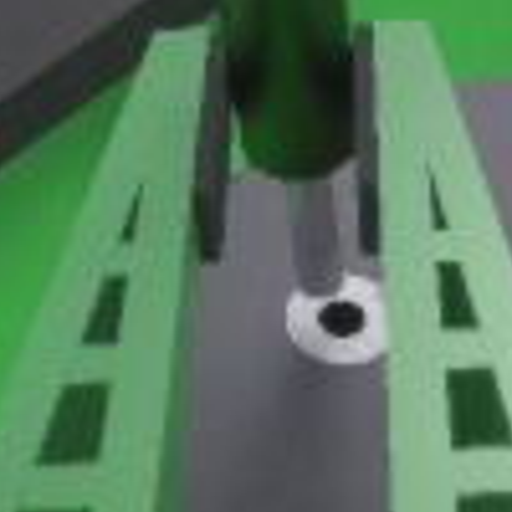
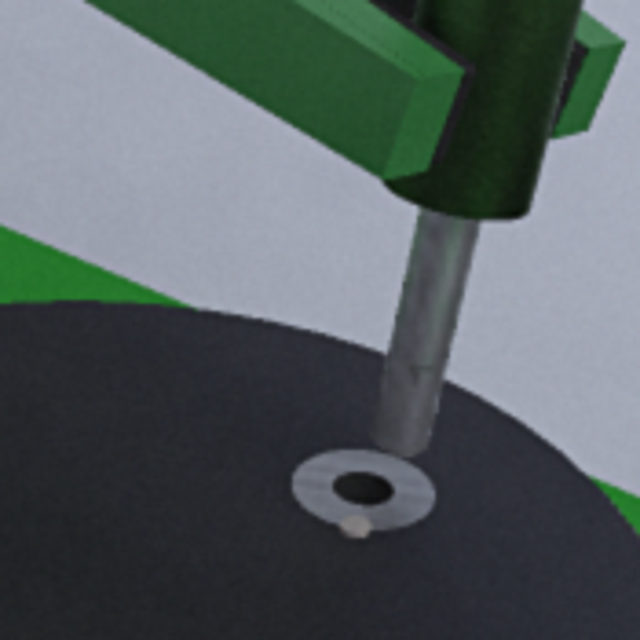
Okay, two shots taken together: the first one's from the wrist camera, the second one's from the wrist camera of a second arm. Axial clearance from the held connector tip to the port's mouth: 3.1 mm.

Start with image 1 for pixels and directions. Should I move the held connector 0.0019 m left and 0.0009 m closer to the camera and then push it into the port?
No. That move goes the wrong way. Swing the held connector's rear end 7° right, pivoting on its tip. Move the held connector 0.0019 m right and 0.0009 m closer to the camera. Then push it straight in.
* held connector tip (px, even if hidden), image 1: [322, 286]
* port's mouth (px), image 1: [342, 318]
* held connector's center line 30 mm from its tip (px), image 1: [285, 24]
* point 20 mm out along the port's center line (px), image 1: [352, 158]
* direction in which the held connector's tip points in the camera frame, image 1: [0.08, 0.73, 0.67]
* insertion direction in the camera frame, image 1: [-0.04, 0.73, 0.69]
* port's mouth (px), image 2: [363, 488]
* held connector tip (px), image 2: [397, 447]
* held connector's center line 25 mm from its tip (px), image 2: [481, 80]
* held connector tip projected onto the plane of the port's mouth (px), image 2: [392, 485]
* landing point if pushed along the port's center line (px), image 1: [320, 309]
